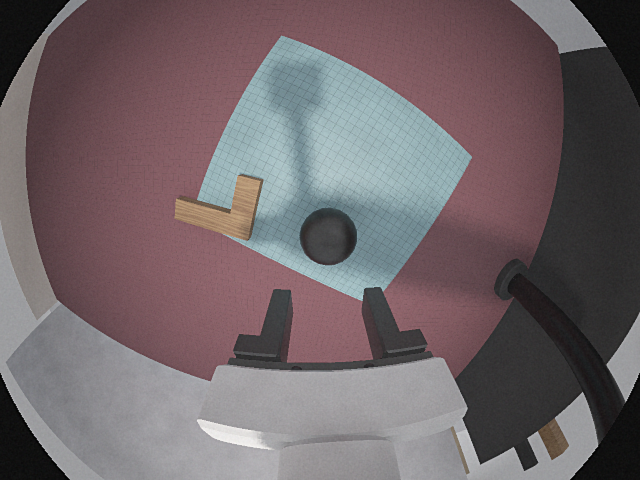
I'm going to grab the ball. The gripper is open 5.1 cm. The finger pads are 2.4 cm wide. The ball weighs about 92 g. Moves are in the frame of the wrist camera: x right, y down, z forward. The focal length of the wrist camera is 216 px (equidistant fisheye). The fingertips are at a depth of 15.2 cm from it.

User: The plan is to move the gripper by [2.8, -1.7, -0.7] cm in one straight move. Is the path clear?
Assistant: Yes.

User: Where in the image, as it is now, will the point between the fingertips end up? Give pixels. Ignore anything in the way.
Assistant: [367, 278]

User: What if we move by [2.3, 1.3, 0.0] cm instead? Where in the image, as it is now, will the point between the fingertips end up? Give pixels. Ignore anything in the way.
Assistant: [357, 316]

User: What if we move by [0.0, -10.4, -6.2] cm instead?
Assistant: [331, 114]

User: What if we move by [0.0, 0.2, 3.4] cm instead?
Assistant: [326, 292]

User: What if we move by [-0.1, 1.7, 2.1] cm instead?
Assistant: [325, 312]
